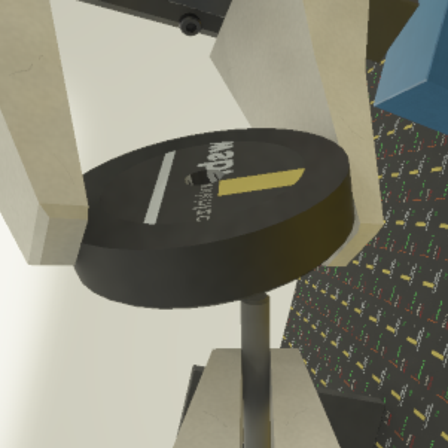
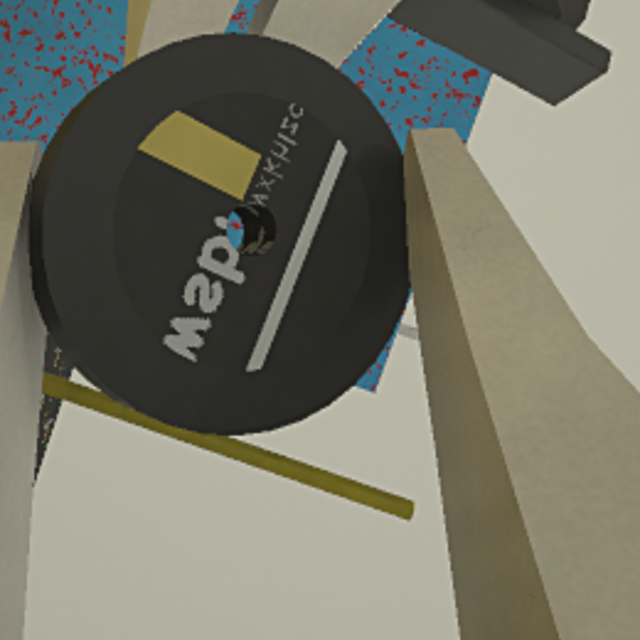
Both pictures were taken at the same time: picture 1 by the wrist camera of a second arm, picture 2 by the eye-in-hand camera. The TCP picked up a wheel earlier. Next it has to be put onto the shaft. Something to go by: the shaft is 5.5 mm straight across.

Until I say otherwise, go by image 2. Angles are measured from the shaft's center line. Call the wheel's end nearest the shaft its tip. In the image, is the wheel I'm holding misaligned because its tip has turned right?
No
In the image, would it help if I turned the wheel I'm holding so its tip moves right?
Yes
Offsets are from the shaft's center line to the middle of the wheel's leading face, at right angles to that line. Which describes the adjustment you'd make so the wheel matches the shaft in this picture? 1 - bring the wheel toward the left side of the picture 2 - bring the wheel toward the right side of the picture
1
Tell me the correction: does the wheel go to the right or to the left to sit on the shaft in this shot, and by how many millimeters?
To the left, 6.3 millimeters
